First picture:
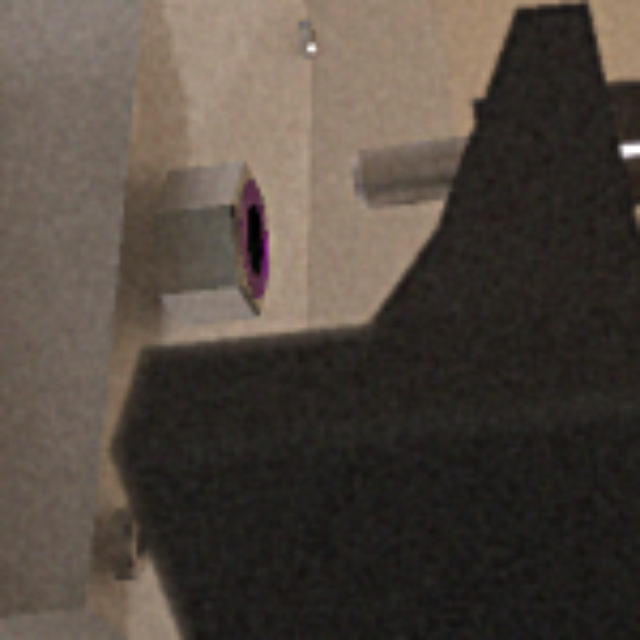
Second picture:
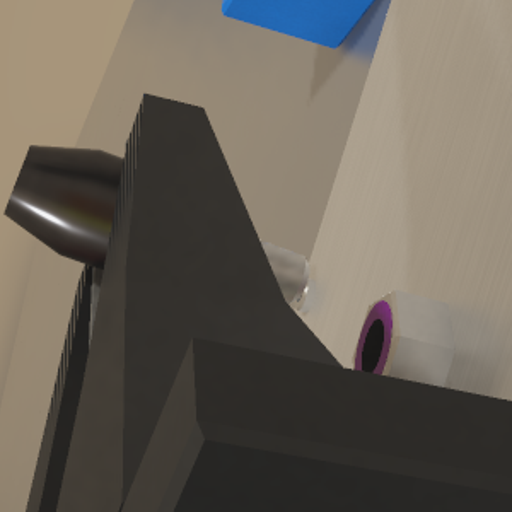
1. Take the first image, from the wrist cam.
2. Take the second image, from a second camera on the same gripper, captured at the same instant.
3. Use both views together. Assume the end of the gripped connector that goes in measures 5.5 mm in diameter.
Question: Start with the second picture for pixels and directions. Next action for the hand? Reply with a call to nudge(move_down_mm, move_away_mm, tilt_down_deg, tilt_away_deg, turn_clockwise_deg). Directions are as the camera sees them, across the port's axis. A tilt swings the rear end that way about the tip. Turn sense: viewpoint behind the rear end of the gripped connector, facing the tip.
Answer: nudge(4.9, -5.4, 5, -3, 0)
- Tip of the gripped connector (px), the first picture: (354, 181)
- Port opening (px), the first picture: (254, 239)
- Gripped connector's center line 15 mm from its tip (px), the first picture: (523, 157)
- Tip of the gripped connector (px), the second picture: (303, 282)
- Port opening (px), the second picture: (373, 347)
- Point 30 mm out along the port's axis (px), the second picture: (99, 279)
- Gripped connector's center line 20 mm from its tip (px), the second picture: (131, 220)
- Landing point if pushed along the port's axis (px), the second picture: (367, 299)
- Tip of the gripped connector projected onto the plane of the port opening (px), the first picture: (266, 190)
